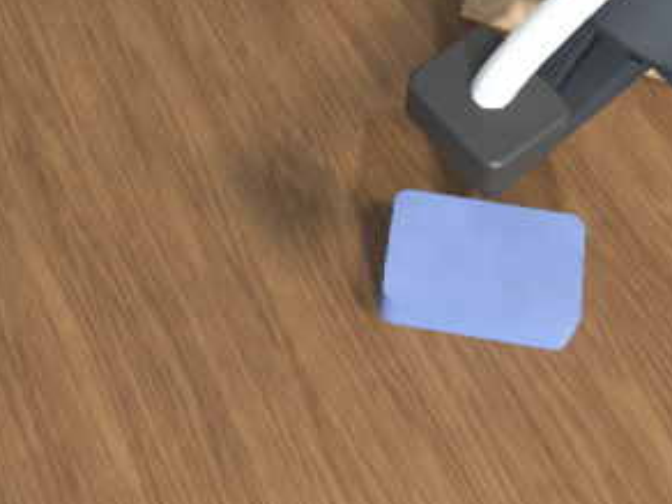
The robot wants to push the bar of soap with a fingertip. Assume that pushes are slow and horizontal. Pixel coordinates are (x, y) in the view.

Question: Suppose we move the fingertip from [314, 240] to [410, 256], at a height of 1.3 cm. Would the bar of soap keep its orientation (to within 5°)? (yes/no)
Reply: yes
